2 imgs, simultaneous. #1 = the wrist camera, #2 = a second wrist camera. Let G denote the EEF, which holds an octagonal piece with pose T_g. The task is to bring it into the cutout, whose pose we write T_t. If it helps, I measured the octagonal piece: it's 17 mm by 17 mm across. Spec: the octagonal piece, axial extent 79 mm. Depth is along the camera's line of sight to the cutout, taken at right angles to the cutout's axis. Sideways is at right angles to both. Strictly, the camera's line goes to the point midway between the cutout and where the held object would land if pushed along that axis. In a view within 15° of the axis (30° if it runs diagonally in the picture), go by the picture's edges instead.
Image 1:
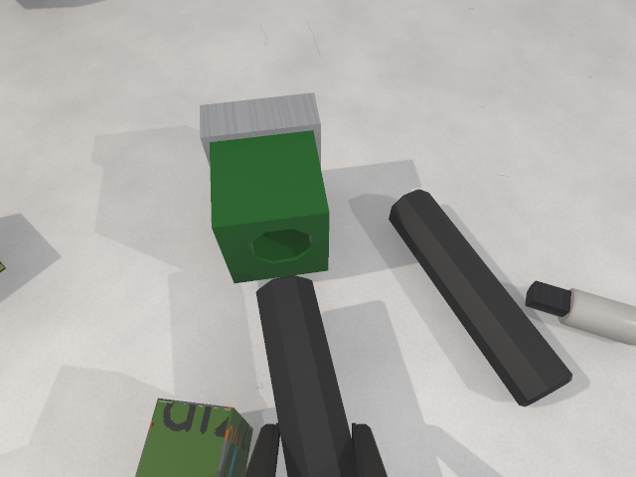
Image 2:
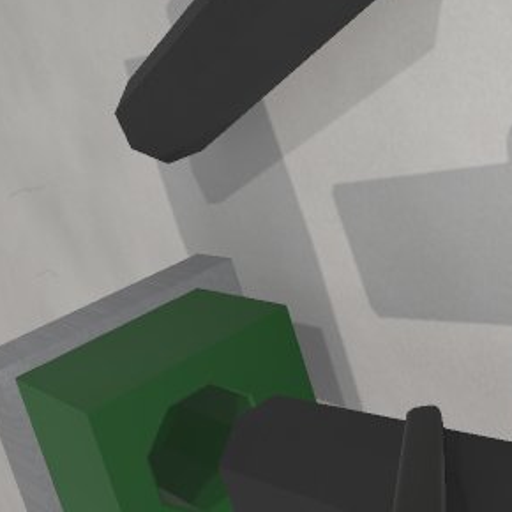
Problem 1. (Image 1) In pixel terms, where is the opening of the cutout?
[281, 247]
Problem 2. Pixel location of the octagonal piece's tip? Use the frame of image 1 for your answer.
[284, 287]
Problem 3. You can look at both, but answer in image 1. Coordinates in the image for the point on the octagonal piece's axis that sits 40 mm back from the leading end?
[313, 425]
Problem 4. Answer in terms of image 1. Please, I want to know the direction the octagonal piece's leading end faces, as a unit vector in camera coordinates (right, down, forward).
[-0.22, -0.83, 0.51]
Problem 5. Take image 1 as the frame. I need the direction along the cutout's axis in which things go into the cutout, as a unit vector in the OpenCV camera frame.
[-0.14, -0.84, 0.52]
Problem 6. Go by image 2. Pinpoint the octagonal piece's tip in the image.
[270, 456]
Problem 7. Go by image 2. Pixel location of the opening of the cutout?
[208, 448]
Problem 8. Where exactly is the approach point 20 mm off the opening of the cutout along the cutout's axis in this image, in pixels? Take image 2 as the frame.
[275, 478]
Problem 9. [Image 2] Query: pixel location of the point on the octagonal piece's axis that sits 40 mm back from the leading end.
[435, 506]
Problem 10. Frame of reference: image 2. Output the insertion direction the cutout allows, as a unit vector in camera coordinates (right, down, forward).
[-0.66, 0.07, 0.75]
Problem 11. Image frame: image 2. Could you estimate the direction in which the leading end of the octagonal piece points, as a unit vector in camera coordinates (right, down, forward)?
[-0.64, 0.14, 0.76]
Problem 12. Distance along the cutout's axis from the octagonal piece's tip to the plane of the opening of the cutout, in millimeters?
12 mm
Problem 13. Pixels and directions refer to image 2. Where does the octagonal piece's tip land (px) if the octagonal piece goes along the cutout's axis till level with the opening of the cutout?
[231, 439]
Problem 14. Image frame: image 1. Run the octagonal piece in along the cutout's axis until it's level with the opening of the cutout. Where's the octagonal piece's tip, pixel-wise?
[280, 253]
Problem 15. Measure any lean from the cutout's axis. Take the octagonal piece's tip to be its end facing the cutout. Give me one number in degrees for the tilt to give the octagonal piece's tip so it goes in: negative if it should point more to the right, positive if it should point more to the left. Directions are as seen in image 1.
-5°
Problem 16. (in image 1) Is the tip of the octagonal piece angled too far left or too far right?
Too far left
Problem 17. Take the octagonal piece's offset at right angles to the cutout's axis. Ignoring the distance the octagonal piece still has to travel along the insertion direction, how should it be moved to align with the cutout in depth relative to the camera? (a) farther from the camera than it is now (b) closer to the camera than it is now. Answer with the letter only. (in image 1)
b
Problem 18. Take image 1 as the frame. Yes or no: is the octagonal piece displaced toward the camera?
No
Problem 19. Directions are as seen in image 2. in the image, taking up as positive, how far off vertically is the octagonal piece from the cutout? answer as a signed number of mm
+2 mm
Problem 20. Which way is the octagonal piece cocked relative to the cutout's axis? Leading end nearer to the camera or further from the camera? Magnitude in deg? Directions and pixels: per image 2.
Further, 4 degrees
